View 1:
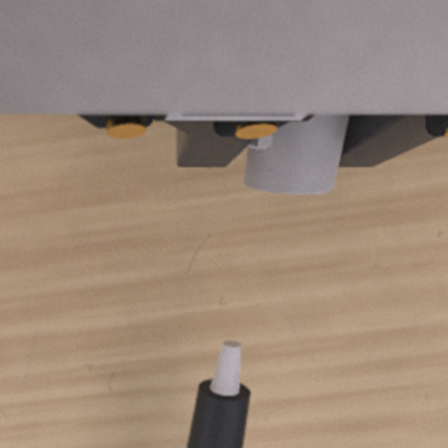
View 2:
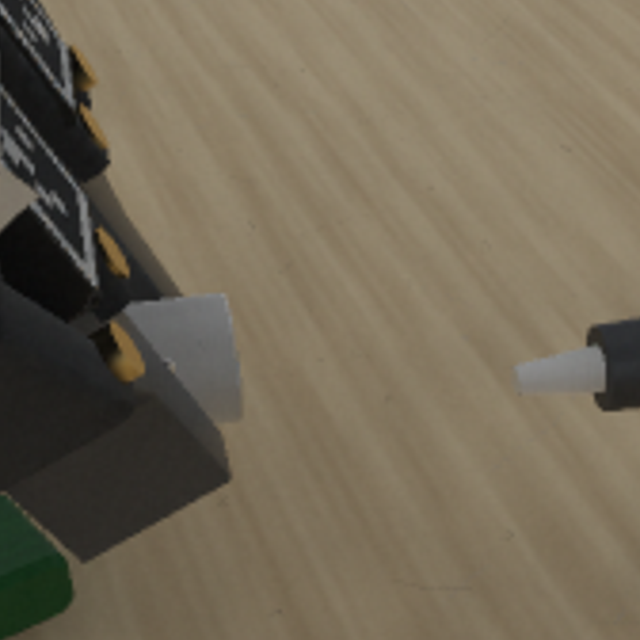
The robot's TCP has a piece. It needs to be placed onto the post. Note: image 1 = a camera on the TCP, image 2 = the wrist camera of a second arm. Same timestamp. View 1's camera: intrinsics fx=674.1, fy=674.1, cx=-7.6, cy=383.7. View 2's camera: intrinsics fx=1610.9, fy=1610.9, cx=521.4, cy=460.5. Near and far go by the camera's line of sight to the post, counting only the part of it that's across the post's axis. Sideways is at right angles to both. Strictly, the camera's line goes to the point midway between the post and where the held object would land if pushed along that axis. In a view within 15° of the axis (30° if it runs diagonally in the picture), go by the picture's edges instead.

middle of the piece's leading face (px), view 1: (286, 187)
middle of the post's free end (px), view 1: (232, 343)
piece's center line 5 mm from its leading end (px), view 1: (293, 151)
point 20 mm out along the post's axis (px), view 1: (251, 229)
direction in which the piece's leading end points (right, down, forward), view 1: [0.00, 0.90, 0.44]
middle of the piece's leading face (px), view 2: (234, 356)
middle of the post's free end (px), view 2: (515, 380)
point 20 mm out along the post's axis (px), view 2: (320, 408)
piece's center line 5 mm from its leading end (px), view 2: (181, 363)
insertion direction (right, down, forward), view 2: [0.96, -0.15, 0.22]
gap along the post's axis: 27.8 mm
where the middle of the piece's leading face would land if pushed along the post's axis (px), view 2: (511, 320)
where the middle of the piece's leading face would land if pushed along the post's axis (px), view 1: (254, 358)
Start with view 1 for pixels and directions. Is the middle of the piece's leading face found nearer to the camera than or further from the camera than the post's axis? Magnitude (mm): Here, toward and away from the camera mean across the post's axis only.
5.0 mm nearer
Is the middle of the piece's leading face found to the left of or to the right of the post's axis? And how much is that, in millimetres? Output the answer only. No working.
4.0 mm right
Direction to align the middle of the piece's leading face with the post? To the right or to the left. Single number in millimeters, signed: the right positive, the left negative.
-4.0
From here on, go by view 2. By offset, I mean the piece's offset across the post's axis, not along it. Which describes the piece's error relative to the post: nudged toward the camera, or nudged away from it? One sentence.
It's nudged toward the camera.
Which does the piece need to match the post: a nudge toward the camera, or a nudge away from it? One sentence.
It needs a nudge away from the camera.
